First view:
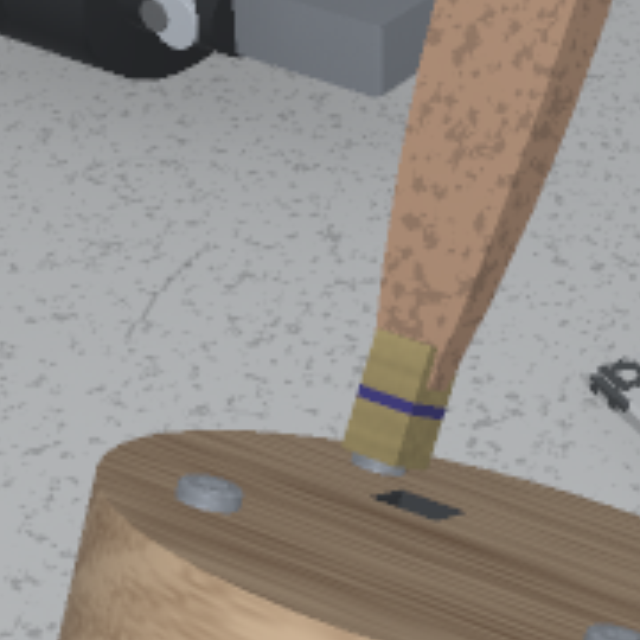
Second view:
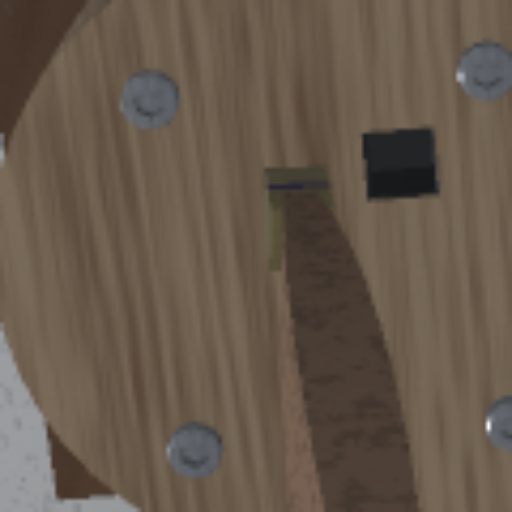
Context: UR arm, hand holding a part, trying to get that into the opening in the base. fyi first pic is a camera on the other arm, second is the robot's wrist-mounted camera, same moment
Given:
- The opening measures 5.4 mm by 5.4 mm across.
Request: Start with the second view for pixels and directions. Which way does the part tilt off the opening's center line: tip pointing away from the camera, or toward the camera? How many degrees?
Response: 0°
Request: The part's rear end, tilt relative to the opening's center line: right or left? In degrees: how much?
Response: Right, 6°
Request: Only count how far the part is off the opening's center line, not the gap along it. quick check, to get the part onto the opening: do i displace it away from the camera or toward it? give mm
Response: toward the camera, 1.2 mm
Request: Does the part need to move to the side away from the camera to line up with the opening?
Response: No
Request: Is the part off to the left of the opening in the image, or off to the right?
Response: It's off to the left.
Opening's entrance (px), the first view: x=418, y=504
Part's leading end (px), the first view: x=384, y=459
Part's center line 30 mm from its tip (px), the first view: x=504, y=60
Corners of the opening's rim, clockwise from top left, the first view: x=372, y=497, x=402, y=490, x=463, y=512, x=434, y=520
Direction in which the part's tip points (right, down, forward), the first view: [-0.29, 0.96, 0.04]
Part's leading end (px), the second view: x=294, y=194
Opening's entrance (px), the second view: x=400, y=164
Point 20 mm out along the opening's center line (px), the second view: x=404, y=267
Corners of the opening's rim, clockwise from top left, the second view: x=364, y=135, x=431, y=129, x=436, y=192, x=370, y=198
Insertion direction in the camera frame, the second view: [-0.02, -0.27, 0.96]
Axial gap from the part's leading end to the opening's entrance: 0.45 cm
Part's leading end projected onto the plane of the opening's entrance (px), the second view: x=296, y=173
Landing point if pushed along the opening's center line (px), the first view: x=369, y=517
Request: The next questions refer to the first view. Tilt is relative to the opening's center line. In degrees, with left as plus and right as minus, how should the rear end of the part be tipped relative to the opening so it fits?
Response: +3°
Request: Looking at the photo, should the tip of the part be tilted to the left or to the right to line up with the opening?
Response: To the right.
